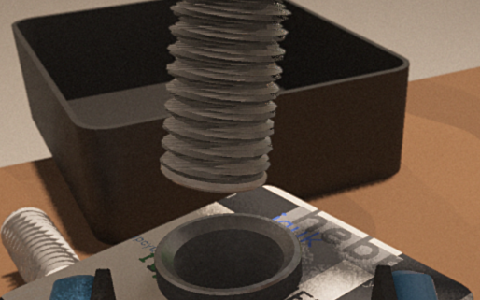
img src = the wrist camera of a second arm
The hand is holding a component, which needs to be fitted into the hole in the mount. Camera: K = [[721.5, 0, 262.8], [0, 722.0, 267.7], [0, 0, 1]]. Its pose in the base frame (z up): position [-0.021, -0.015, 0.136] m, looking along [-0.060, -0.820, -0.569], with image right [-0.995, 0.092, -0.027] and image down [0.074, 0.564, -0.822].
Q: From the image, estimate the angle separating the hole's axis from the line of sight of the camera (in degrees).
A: 57
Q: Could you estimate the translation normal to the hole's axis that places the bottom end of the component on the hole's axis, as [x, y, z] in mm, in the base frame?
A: [-1.6, 6.3, 0.0]
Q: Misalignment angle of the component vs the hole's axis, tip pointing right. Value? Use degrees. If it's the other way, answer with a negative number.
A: -10
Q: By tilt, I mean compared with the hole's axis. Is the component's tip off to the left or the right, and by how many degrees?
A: The left, 10°
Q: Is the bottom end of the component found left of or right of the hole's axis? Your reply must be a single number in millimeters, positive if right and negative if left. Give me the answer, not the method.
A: -1.7
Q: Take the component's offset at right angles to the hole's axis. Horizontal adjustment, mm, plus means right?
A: 1.7 mm
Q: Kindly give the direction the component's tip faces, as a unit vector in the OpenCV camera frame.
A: [-0.13, 0.89, 0.43]
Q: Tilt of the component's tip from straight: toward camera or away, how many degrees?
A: Toward, 8°
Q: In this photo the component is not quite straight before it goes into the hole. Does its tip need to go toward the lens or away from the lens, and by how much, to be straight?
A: Away from the lens, 8°
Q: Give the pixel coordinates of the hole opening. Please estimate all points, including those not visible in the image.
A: (228, 249)
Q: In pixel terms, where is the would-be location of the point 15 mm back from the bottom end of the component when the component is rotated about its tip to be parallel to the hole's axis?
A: (207, 95)
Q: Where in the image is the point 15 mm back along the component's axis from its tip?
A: (222, 92)
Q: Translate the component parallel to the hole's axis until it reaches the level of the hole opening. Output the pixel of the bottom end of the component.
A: (217, 231)
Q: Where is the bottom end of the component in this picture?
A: (213, 175)
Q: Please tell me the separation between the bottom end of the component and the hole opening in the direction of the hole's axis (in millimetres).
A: 12.1
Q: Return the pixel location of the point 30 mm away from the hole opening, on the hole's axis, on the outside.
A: (217, 92)
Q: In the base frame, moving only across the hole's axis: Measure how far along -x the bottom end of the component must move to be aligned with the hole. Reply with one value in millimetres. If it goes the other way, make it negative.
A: 1.6
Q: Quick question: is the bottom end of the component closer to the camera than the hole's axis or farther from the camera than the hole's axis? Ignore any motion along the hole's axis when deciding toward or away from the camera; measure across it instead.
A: farther
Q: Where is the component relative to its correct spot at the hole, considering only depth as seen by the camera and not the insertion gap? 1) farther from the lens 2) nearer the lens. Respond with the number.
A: 1
